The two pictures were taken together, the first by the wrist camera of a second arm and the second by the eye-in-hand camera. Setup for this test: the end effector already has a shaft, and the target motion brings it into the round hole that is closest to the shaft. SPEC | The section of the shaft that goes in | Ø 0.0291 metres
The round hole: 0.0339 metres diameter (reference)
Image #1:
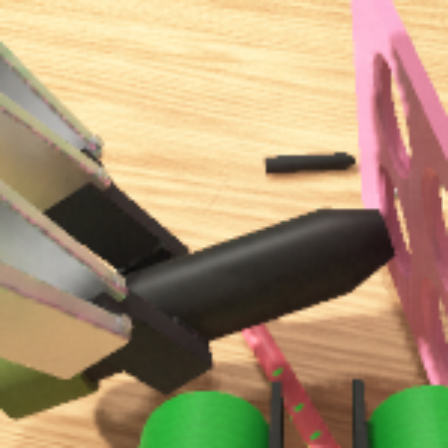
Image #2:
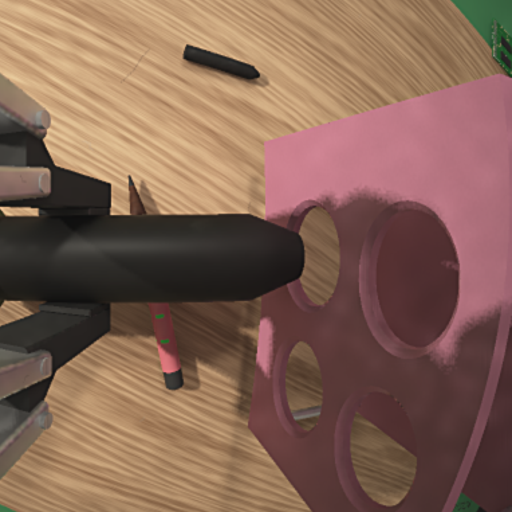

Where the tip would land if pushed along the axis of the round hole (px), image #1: [394, 231]
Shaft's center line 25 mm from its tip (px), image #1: [314, 258]
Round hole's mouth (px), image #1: [393, 221]
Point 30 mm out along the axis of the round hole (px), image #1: [303, 243]
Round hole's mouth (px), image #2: [308, 256]
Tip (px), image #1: [387, 233]

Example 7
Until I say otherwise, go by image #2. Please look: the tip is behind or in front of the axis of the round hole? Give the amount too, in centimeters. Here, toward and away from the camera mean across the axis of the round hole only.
Behind, 0.45 cm

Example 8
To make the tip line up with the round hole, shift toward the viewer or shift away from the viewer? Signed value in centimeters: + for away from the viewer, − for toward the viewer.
-0.45
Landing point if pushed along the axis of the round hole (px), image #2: [301, 255]
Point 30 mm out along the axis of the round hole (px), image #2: [228, 259]
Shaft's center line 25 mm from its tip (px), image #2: [227, 257]
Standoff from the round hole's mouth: 0.24 cm

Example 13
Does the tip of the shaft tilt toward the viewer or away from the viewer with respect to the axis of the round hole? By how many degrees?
Toward, 7.8°

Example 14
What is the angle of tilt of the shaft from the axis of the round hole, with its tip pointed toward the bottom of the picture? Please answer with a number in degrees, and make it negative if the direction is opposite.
+0.5
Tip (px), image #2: [296, 255]
